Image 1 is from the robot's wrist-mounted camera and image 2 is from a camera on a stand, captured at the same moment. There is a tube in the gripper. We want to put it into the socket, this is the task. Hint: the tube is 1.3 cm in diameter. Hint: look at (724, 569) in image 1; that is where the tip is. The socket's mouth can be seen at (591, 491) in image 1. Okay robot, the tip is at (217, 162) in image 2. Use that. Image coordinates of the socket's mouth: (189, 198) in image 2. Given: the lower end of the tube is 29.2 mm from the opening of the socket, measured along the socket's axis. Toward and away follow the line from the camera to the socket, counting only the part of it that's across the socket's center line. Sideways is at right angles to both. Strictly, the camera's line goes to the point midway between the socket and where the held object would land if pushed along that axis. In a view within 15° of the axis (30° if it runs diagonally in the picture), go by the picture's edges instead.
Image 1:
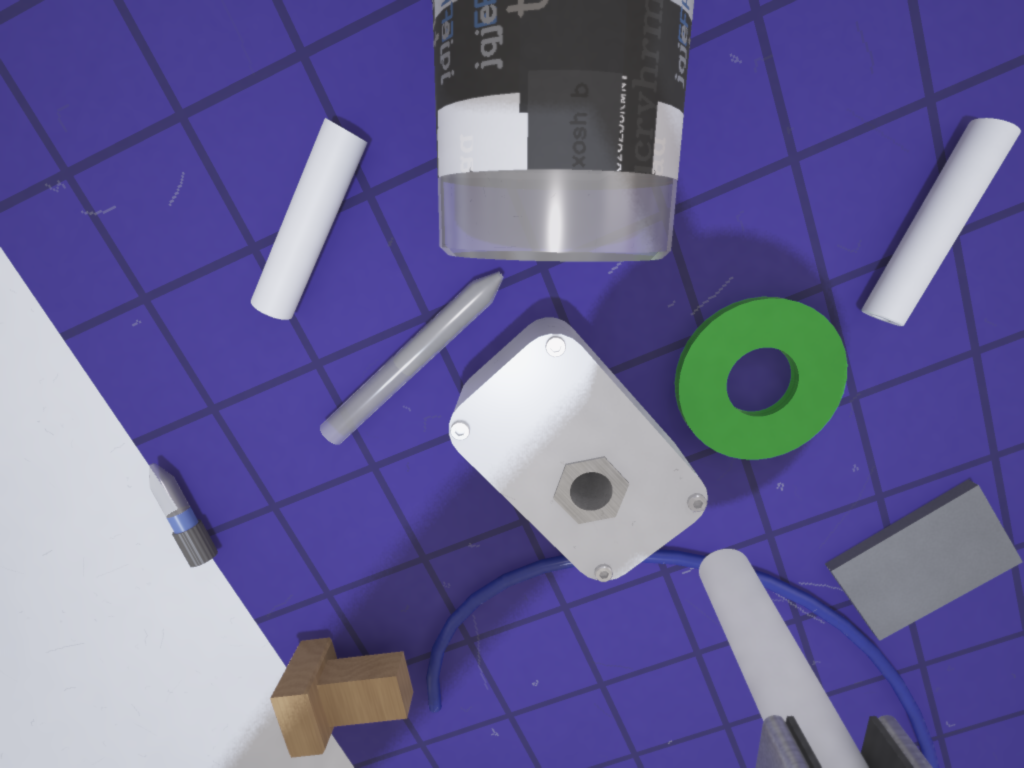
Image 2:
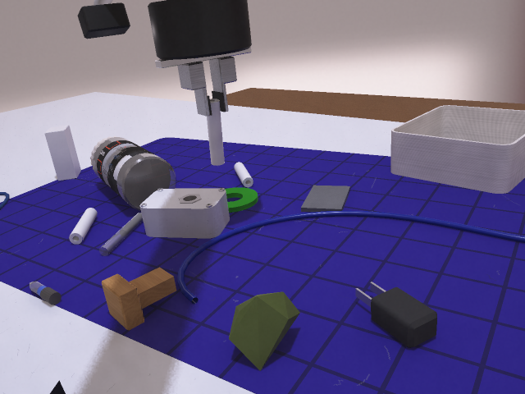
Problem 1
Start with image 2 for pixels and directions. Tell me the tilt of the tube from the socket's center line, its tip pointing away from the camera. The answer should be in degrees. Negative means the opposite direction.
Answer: 5.0

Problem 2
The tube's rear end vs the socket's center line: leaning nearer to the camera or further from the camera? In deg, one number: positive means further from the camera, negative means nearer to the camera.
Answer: -5.0

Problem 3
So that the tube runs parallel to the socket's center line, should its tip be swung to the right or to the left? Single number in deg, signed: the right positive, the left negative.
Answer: 2.5

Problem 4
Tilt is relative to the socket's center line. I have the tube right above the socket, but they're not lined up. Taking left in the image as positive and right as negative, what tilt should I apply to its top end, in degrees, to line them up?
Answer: 2.5°

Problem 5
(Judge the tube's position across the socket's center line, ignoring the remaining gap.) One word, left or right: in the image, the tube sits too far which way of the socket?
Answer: right

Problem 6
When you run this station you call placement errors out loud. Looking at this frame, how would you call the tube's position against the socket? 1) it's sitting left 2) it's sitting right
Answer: 2

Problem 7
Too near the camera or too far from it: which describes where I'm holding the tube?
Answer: Too far from it.

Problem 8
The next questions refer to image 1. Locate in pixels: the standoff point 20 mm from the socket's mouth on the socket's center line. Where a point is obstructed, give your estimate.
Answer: (600, 525)

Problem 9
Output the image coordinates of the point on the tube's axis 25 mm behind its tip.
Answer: (763, 646)

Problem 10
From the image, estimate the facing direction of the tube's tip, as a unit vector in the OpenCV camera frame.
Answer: [0.00, -0.39, 0.92]

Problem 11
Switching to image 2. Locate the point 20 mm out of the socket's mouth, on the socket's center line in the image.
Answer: (186, 178)

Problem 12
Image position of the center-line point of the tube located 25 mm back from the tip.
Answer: (215, 138)

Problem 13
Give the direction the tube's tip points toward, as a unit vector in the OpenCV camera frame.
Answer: [0.05, 0.89, 0.46]

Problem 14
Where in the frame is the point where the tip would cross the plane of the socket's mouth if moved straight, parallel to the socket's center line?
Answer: (221, 190)

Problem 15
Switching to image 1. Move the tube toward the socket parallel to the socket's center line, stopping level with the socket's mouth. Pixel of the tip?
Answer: (690, 513)

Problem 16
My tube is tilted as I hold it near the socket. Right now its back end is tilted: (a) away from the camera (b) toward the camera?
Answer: a

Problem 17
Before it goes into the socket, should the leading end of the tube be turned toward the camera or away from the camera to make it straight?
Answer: away
